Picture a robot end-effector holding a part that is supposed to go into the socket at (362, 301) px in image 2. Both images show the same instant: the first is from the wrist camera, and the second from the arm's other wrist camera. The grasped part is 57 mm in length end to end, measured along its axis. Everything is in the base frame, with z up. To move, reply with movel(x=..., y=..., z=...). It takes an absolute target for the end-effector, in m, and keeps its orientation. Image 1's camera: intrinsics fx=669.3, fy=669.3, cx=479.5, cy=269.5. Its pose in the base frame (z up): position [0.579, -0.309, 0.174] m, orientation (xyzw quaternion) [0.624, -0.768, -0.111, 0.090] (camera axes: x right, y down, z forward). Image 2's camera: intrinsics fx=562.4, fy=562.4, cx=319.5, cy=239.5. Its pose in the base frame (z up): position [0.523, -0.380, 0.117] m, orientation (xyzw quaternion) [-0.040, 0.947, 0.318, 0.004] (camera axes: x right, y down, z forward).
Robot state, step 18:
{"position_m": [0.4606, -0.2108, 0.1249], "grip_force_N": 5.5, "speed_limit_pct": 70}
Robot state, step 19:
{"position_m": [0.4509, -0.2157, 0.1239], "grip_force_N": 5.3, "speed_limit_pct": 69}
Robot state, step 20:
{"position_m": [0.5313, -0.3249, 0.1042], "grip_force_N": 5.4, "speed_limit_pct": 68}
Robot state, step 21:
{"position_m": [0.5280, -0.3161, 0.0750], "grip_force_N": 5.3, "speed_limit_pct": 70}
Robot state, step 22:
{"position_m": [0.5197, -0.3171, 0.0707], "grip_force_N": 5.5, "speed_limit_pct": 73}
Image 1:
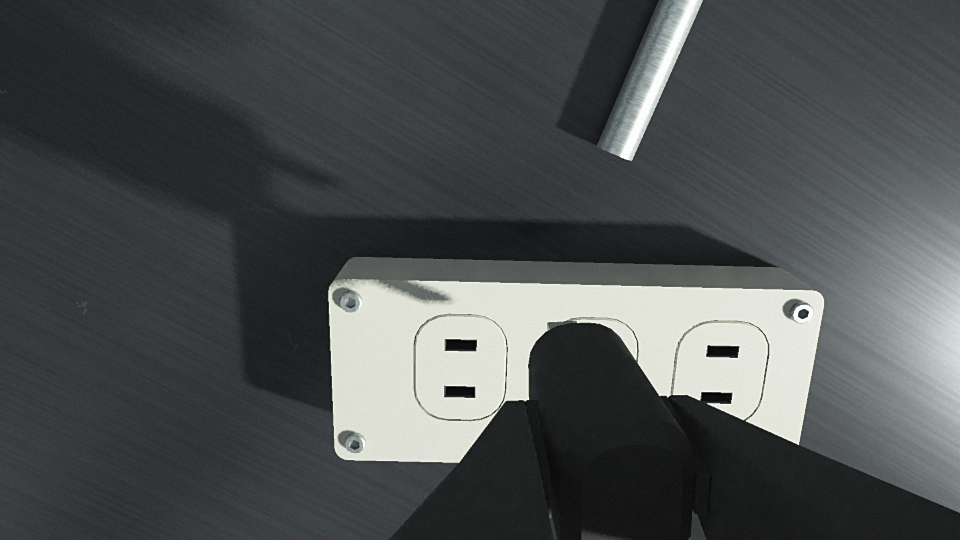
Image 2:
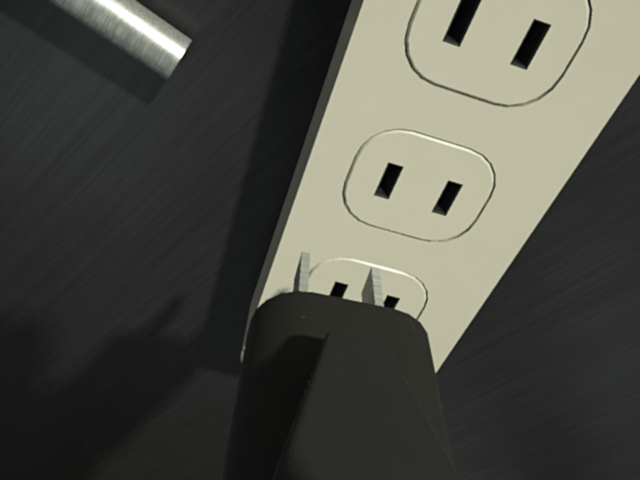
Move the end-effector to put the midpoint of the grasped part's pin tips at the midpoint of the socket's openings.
movel(x=0.5116, y=-0.2923, z=0.0513)
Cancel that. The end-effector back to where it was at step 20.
movel(x=0.5313, y=-0.3249, z=0.1042)
